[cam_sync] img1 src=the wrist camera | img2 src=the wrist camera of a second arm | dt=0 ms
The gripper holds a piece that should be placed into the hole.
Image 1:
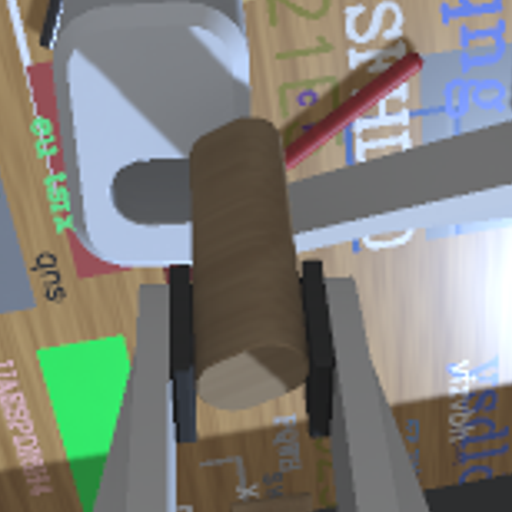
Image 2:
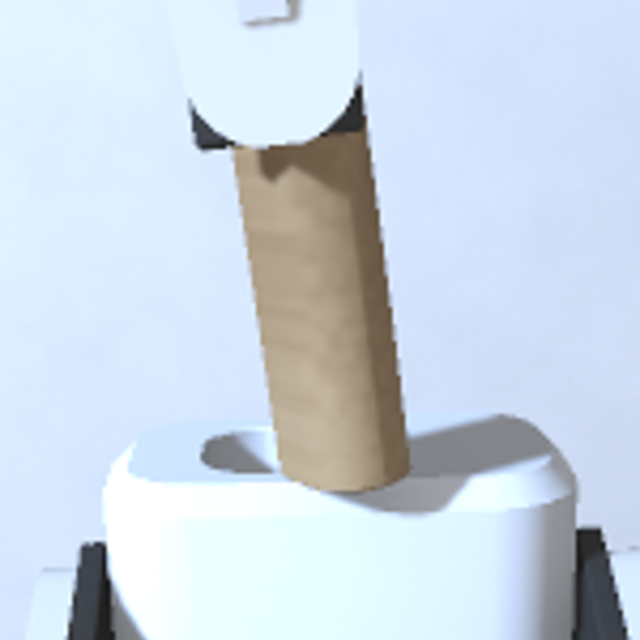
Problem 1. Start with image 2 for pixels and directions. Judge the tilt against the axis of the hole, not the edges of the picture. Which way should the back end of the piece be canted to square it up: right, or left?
It should be canted right.

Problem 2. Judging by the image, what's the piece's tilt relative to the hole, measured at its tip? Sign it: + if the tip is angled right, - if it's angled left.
6°

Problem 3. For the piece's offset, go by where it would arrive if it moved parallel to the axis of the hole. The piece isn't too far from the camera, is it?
No, it isn't.

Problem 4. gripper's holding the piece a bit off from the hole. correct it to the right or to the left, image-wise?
to the left
